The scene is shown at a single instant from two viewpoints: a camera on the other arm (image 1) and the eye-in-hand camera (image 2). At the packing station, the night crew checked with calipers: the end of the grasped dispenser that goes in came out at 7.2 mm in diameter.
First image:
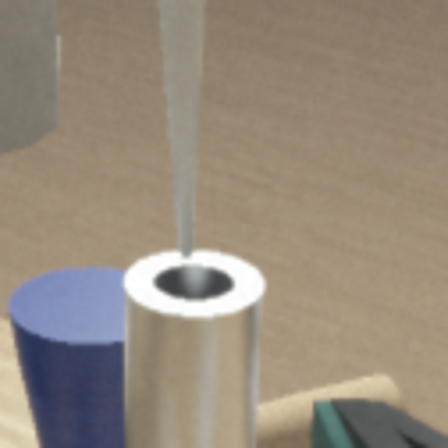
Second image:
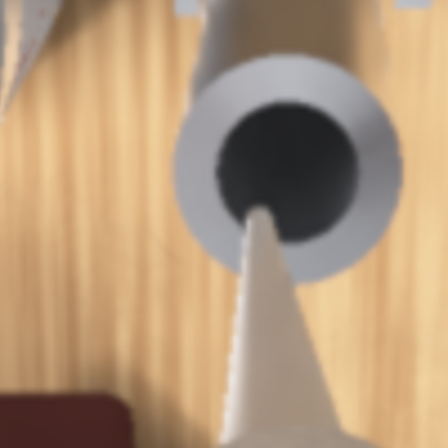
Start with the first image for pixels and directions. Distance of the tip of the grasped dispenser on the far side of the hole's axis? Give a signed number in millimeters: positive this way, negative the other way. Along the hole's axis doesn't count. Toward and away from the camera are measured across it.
2.9
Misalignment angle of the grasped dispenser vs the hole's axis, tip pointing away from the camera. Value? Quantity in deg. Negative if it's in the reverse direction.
2
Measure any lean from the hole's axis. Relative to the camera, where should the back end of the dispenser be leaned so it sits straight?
Away from the camera
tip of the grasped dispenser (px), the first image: (186, 257)
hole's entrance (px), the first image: (193, 282)
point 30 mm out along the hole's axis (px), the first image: (200, 9)
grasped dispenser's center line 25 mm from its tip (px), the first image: (182, 37)
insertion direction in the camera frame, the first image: [0.02, 0.91, 0.41]
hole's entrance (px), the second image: (287, 173)
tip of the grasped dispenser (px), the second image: (259, 218)
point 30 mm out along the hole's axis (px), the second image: (281, 322)
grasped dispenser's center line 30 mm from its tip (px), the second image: (276, 380)
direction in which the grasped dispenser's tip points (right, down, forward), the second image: [-0.05, -0.47, 0.88]
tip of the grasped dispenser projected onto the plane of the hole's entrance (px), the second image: (259, 212)
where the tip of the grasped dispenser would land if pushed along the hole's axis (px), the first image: (185, 269)
